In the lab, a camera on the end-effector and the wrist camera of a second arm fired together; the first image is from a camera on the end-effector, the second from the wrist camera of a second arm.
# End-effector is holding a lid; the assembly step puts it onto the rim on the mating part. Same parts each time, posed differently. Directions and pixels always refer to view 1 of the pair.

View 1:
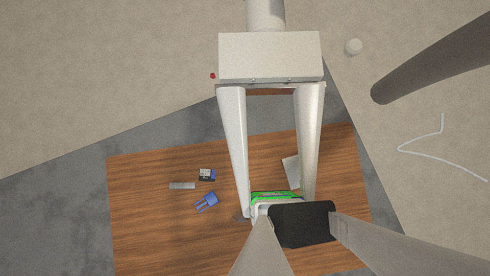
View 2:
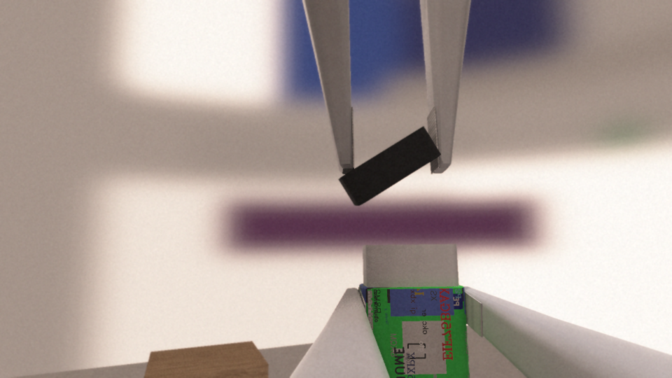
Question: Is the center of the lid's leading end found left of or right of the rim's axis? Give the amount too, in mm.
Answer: right, 4.5 mm
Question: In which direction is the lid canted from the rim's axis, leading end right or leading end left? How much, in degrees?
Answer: left, 31°
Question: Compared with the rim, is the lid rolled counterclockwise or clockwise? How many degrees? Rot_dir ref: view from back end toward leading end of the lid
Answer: 0°
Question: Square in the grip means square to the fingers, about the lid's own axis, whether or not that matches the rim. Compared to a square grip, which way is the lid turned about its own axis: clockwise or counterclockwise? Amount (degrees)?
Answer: counterclockwise, 2°
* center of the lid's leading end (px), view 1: (295, 222)
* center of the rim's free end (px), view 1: (281, 216)
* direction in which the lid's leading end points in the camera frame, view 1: [-0.54, 0.23, 0.81]

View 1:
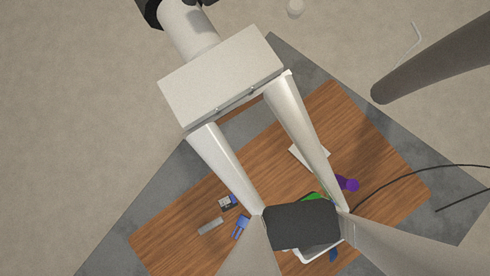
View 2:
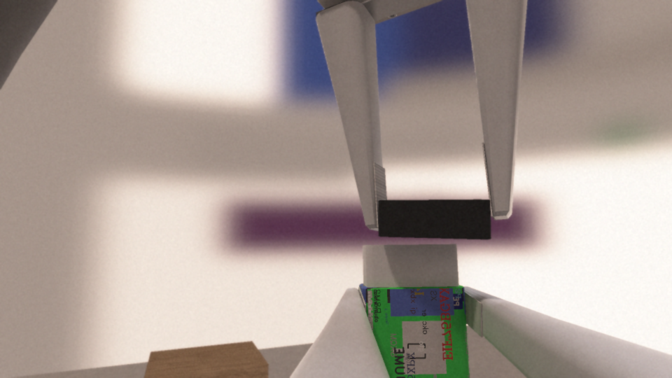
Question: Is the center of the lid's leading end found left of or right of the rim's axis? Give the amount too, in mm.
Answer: left, 16.1 mm
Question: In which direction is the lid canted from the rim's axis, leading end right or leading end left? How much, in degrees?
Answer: right, 3°
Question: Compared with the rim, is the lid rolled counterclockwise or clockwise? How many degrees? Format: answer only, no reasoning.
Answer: clockwise, 22°
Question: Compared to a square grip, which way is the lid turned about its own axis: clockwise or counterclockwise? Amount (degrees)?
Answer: counterclockwise, 7°
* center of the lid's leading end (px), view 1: (298, 221)
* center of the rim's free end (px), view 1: (321, 235)
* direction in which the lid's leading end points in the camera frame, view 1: [0.09, 0.13, 0.99]

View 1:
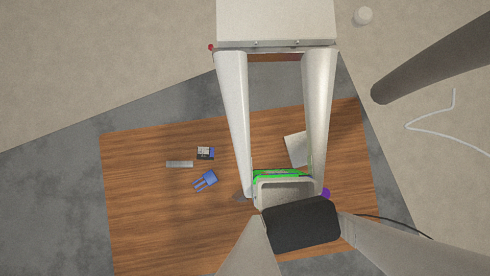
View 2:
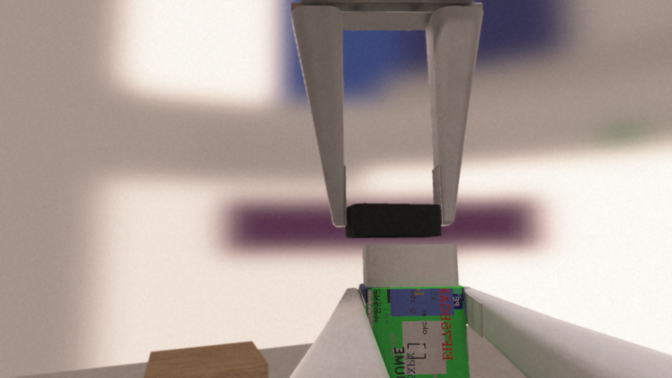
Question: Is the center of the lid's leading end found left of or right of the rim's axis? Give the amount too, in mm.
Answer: right, 5.0 mm
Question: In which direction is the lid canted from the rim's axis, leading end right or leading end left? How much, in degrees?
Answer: 0°
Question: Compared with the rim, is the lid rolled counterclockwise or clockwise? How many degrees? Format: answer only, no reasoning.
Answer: counterclockwise, 11°
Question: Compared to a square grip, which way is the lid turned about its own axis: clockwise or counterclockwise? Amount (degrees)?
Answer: counterclockwise, 11°
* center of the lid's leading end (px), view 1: (296, 220)
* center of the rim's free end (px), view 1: (288, 196)
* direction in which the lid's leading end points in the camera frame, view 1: [-0.03, 0.03, 1.00]
